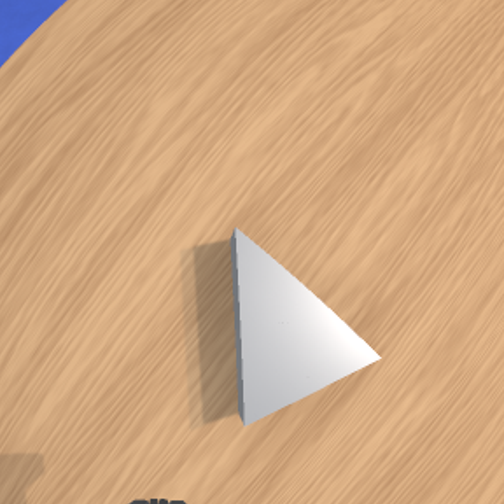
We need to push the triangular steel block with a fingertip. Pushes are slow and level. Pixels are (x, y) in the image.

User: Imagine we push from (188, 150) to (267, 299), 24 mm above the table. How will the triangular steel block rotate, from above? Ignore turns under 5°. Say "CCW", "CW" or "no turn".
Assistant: no turn
